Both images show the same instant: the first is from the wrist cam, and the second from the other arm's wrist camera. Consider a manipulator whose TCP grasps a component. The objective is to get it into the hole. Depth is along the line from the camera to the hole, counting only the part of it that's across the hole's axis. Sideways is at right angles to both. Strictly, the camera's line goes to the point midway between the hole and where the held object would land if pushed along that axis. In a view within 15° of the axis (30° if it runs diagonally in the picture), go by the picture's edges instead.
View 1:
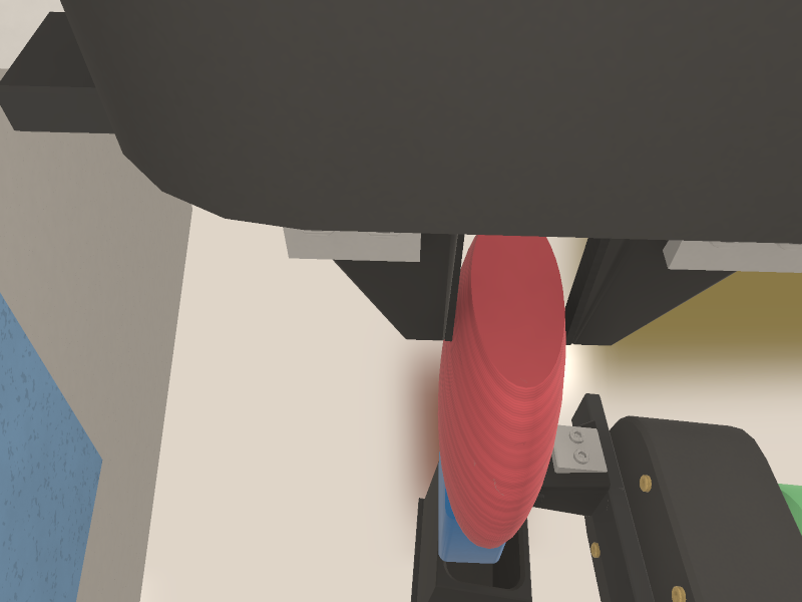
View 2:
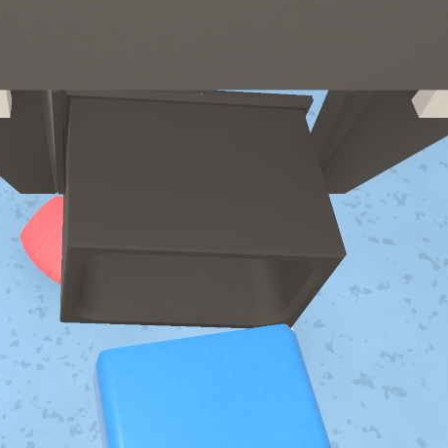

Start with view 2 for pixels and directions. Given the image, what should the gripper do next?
Tilt the component's rear end 7° left and 10° to the near side, pivoting on its tip. Roll it 4° clockwise, as seen from its rear end. Shift the component 6 mm to the near side. Then push it straight in.

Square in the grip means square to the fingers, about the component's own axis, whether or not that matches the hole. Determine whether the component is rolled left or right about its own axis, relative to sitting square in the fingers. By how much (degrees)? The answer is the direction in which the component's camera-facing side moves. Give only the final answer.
0°
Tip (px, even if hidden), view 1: [467, 505]
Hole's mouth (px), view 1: [484, 520]
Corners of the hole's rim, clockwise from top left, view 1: [450, 460], [516, 471], [522, 589], [446, 577]
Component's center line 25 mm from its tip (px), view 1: [476, 466]
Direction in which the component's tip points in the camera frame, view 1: [-0.01, 0.62, 0.78]
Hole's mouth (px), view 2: [191, 292]
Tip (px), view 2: [188, 348]
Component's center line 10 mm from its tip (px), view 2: [203, 414]
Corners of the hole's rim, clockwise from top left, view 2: [84, 255], [323, 265], [281, 323], [76, 317]
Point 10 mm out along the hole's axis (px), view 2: [198, 353]
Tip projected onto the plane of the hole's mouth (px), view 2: [184, 310]
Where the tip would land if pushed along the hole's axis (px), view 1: [461, 517]
